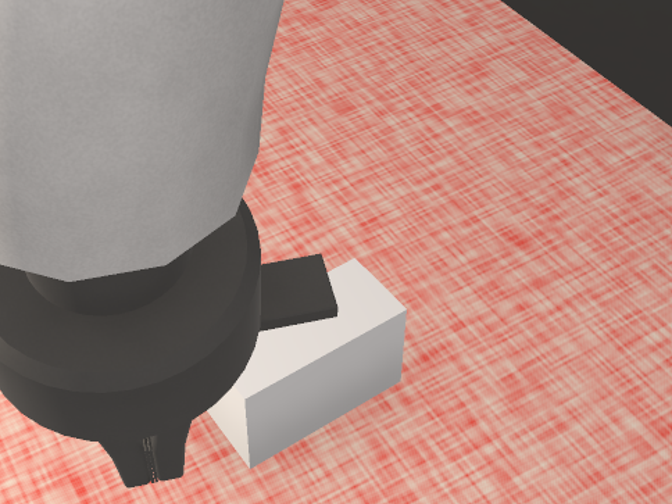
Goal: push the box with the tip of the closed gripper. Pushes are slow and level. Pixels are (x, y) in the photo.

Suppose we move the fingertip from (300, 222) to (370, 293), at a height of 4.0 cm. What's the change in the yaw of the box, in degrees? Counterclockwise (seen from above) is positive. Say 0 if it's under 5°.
-21
